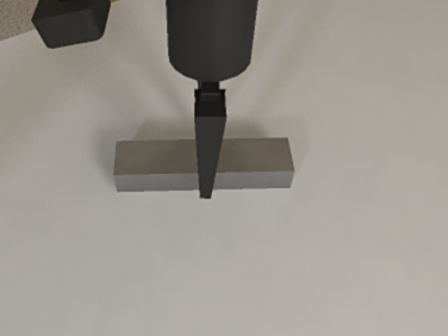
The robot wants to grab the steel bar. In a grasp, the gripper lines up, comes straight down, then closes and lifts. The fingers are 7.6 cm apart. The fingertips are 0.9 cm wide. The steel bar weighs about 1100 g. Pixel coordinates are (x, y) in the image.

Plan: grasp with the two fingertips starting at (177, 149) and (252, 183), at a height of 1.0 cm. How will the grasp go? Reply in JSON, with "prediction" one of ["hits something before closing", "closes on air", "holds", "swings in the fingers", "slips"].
{"prediction": "hits something before closing"}
